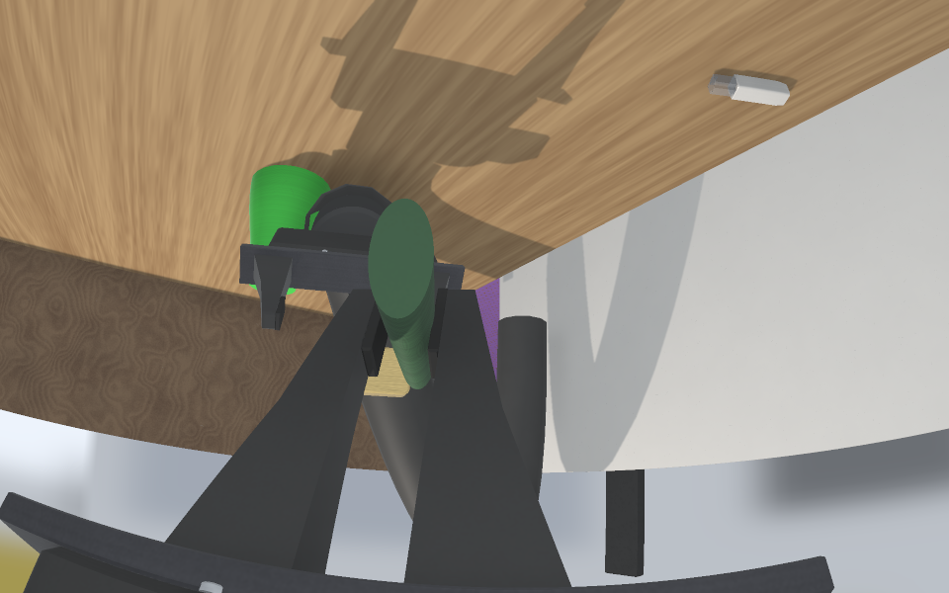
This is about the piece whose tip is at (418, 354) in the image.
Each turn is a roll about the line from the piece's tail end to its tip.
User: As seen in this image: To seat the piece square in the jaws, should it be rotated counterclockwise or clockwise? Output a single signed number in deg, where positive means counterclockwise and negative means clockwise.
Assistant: -1

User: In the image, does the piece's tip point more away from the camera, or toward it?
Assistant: away
